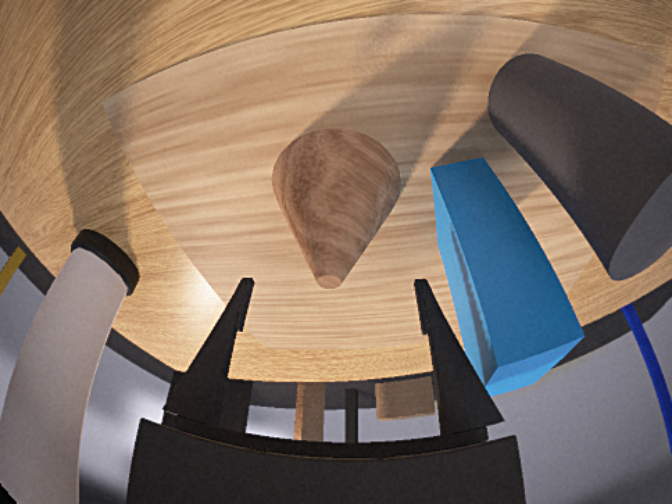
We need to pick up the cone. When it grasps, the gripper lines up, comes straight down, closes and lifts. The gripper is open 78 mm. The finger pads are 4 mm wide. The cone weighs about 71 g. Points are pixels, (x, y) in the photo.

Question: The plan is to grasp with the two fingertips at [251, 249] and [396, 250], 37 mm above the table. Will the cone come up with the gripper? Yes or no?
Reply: No
